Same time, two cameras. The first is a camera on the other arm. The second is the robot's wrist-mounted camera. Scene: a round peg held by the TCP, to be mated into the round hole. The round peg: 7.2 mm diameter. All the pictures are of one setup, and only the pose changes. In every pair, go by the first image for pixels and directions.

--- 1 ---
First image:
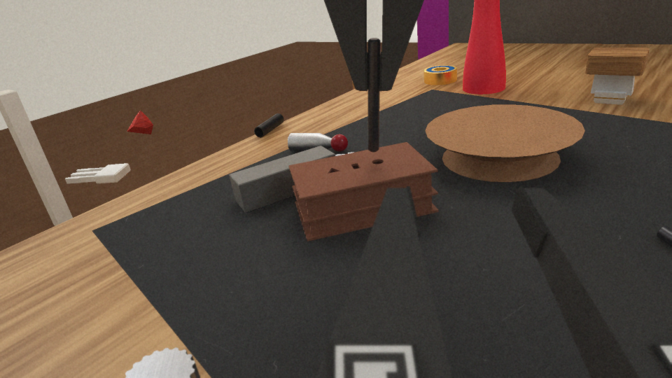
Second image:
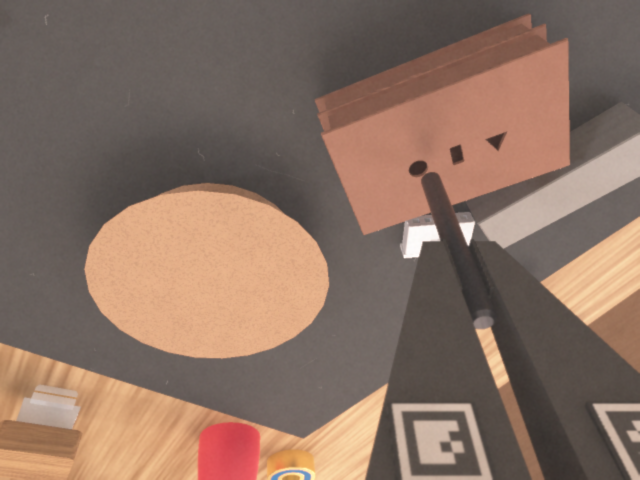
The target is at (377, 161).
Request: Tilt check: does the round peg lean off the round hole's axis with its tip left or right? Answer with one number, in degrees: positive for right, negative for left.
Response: -5
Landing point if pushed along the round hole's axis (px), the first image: (374, 162)
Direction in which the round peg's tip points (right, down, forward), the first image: [0.04, 0.86, 0.50]

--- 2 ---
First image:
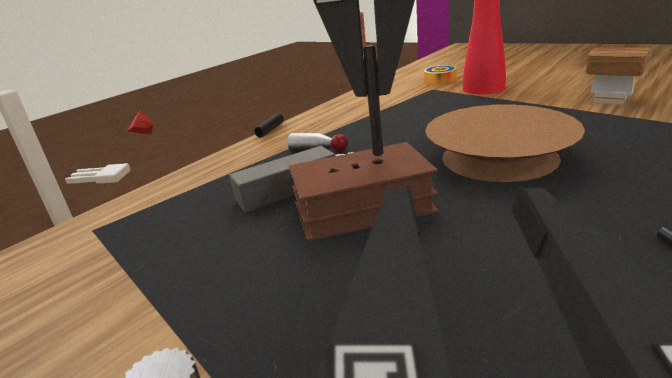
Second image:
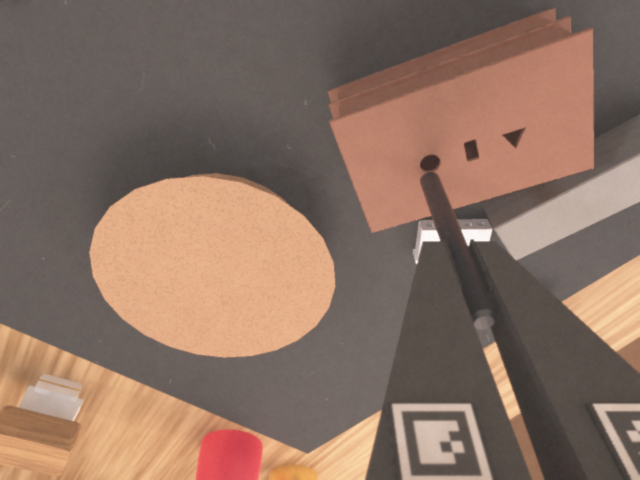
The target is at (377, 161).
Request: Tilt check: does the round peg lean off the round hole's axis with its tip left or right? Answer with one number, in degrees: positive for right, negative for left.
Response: 0
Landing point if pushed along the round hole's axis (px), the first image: (378, 158)
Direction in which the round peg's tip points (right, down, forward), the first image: [0.12, 0.89, 0.45]

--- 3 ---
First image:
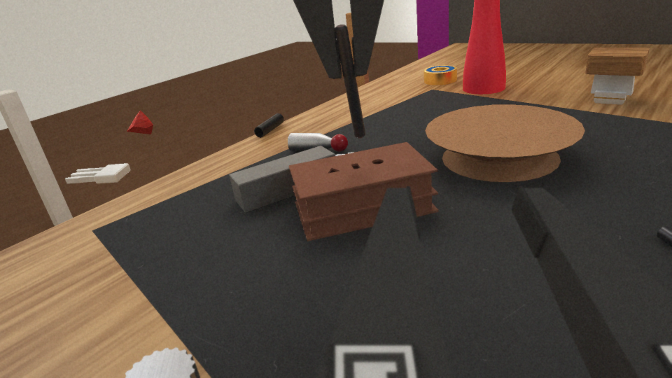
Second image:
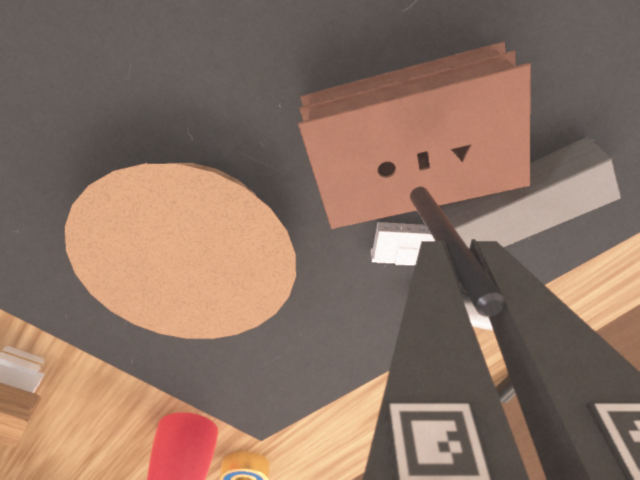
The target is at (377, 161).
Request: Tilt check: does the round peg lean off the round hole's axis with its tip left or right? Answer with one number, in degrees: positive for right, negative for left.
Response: +4
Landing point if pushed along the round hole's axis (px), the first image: (362, 162)
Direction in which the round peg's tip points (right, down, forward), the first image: [0.19, 0.80, 0.57]

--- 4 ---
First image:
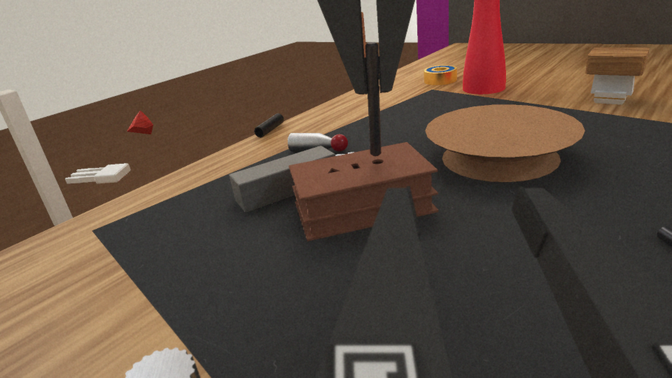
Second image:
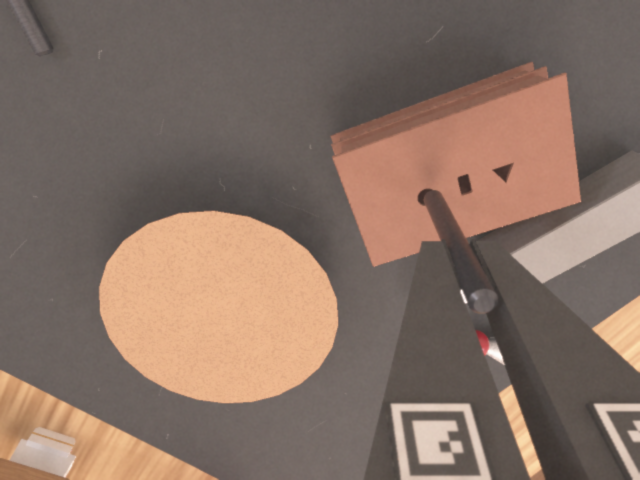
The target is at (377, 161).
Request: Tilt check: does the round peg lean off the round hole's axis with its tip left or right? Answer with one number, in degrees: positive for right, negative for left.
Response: -2
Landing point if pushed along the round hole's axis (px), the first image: (376, 163)
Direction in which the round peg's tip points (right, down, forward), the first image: [0.08, 0.87, 0.48]

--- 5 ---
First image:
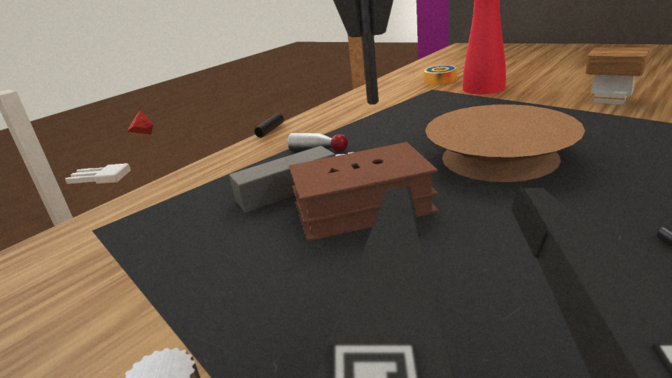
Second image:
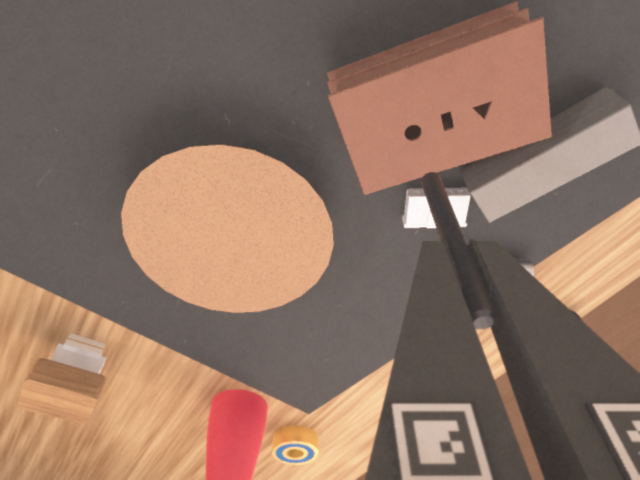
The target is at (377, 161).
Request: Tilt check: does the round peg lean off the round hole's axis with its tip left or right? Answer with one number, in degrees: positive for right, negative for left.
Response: 0
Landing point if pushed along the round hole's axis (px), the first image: (377, 161)
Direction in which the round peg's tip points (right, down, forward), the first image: [0.12, 0.89, 0.45]
